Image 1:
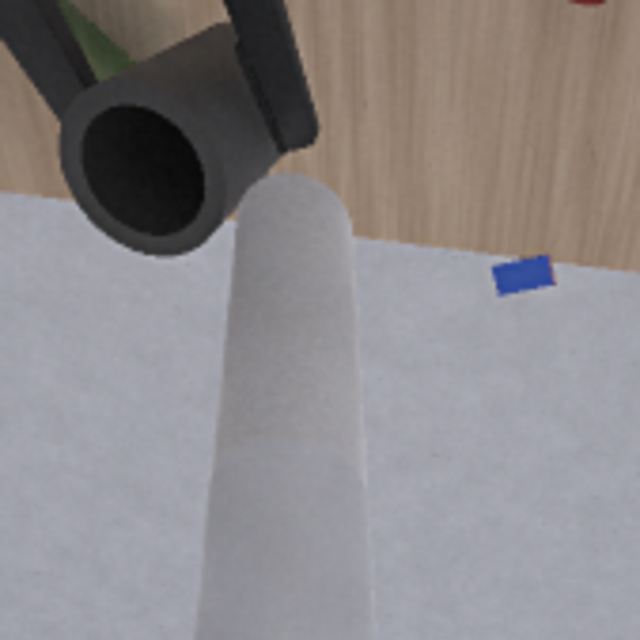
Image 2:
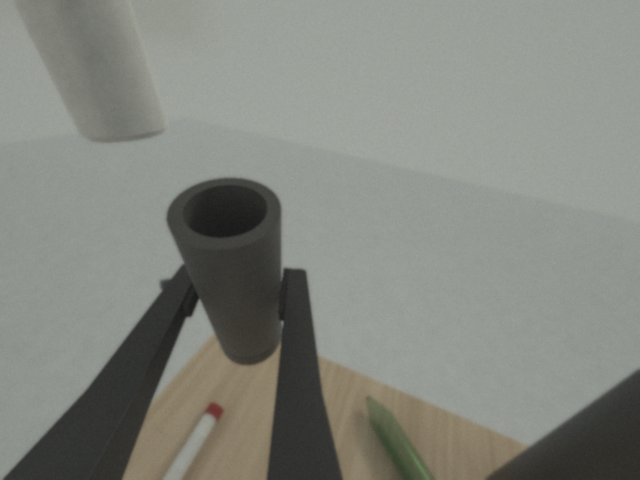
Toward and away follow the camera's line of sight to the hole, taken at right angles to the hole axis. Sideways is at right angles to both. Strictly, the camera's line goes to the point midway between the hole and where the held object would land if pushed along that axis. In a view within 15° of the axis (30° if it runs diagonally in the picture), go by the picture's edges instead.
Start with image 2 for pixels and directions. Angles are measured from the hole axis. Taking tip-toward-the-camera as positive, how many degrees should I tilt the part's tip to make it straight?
-13 degrees

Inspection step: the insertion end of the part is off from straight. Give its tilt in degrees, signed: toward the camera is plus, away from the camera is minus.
13°

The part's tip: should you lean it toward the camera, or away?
away

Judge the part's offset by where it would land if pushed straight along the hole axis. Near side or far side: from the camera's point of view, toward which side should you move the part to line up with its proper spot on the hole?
Near side

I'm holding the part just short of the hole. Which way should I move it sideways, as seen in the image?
Right.

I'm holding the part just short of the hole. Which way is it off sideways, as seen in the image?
Left.
